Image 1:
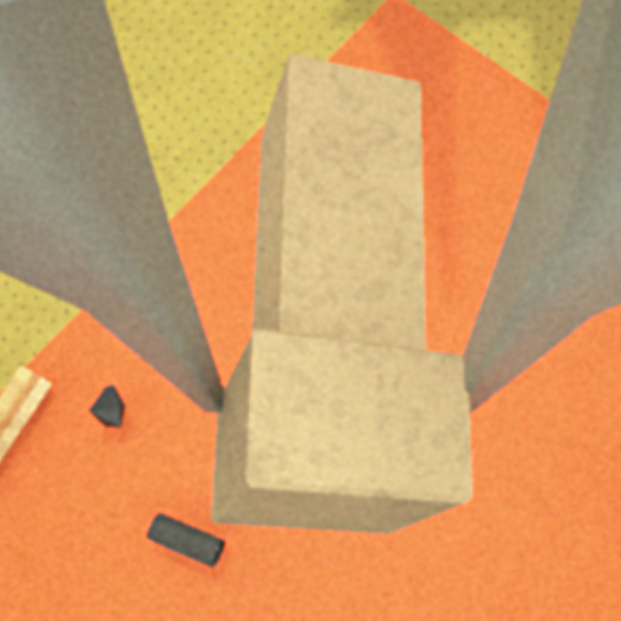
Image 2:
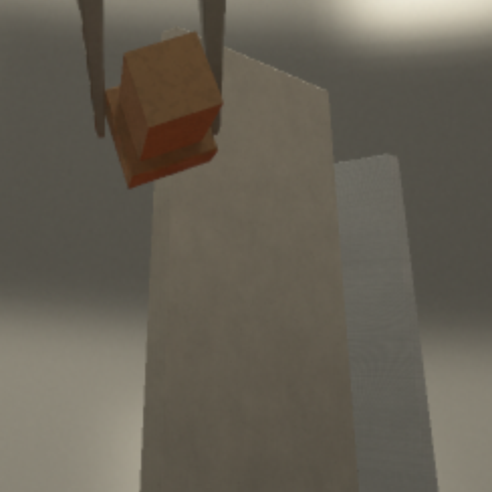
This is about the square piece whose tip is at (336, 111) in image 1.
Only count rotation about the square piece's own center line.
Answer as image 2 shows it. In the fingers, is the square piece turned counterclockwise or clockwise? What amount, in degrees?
Counterclockwise, 17°
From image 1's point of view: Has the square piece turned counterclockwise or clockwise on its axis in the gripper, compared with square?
Clockwise
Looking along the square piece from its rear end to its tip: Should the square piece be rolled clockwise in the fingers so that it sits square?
No
